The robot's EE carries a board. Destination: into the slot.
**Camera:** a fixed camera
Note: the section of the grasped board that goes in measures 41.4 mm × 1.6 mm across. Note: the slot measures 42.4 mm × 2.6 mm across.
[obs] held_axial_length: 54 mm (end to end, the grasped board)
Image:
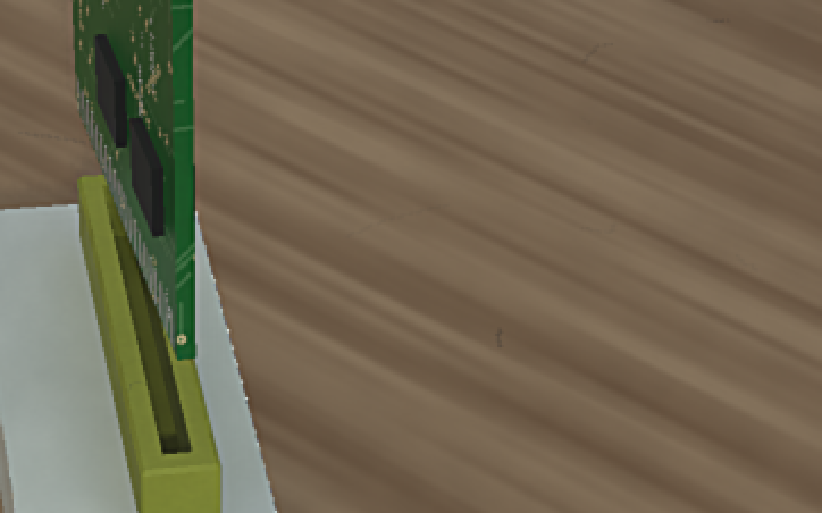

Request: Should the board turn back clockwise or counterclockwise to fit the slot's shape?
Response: clockwise
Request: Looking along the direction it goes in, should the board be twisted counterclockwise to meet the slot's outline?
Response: No.
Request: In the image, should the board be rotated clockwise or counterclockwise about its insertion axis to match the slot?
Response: clockwise
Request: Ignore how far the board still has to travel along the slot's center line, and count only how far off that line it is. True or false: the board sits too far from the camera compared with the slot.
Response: True
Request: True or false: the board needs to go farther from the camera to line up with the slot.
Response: False
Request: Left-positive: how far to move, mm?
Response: -0.8 mm
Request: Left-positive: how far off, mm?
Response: 0.8 mm
